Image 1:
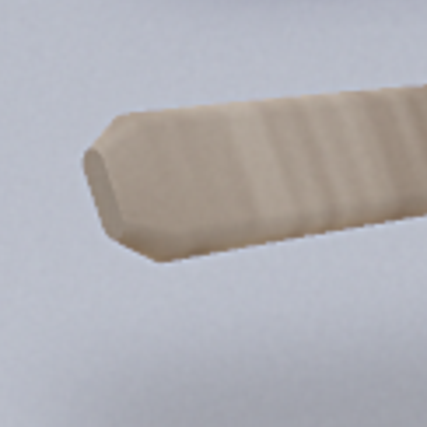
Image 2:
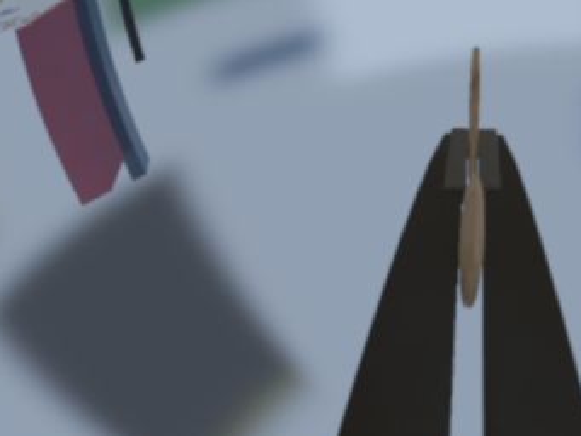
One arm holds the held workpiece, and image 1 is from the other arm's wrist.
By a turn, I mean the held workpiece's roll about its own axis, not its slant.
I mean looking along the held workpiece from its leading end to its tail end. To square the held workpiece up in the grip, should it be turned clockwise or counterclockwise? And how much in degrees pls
5° clockwise

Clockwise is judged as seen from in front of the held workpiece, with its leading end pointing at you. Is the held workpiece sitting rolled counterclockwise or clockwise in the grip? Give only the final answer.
Counterclockwise

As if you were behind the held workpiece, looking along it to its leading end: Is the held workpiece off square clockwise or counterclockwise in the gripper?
Clockwise
